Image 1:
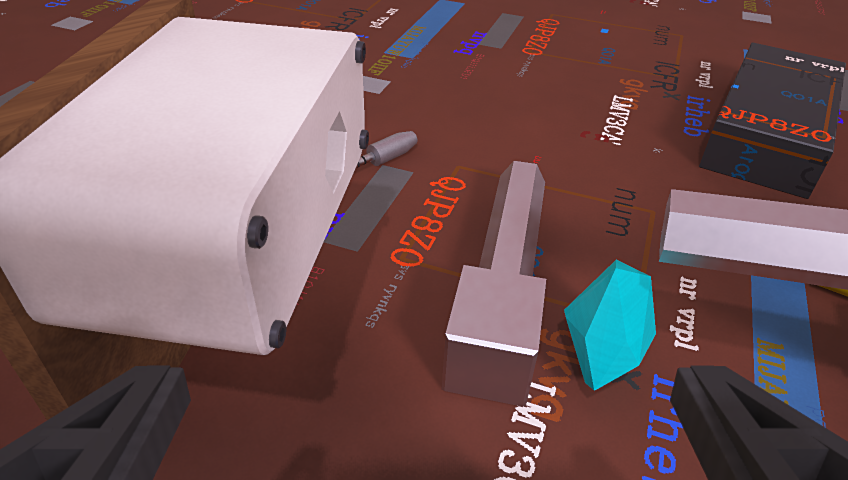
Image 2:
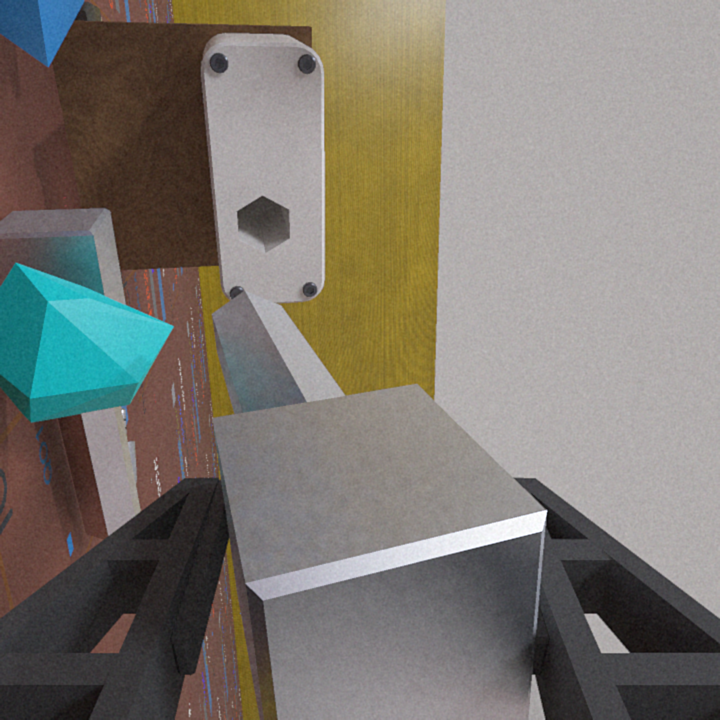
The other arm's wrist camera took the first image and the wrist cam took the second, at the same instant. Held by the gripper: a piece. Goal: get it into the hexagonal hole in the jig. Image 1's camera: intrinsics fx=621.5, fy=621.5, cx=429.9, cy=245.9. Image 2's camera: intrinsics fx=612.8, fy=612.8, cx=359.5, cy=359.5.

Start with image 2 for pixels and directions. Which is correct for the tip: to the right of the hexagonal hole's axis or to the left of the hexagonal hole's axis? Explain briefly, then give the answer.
Tip at (249, 328), hexagonal hole at (264, 224)
Gap along the axis ≈ 79.9 mm
Pushed straight in, it lands at (237, 218)
Its miss has a component of 24.9 px to the left
Scale that way ≈ 3.02 px/mm
Offset = 24.9 / 3.02 = 8.2 mm
Answer: Left
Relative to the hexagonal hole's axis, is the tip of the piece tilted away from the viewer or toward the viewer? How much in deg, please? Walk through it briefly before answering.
Tip at (249, 328)
50 mm back along its center line: (295, 427)
If it were straight, that would be at (264, 478)
The difference has a component of 40.8 px toward the viewer
At about 5.16 px/mm, that's 40.8 / 5.16 = 7.9 mm
Its rear end leans asin(7.9 / 50) = 9° that way, so its tip points away from the viewer
Answer: Away, 9°
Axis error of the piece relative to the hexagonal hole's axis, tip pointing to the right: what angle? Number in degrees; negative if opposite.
-7
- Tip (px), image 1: (664, 225)
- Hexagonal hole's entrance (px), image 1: (336, 153)
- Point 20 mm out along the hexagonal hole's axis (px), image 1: (417, 161)
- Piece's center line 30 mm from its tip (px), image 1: (806, 244)
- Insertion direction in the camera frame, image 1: [-0.99, -0.12, 0.09]
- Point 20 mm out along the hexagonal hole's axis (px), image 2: (268, 245)
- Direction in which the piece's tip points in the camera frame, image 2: [-0.30, -0.34, 0.89]
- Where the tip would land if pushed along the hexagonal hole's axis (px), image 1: (336, 187)
